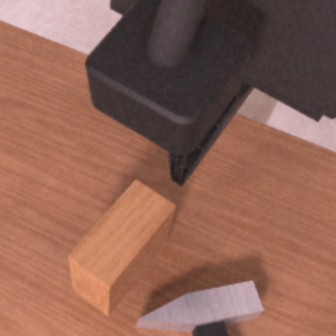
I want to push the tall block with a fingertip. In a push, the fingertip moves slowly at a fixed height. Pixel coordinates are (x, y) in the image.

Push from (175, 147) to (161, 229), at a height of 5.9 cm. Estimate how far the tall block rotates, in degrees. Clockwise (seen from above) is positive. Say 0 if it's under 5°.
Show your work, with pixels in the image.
In the image, it goes mostly down.
The center of mass is at (121, 250). Projected to the push's height, it's at (123, 233).
The push's line passes right of the center of mass.
Pushing down, right of the center of mass, turns it clockwise.
Answer: 19
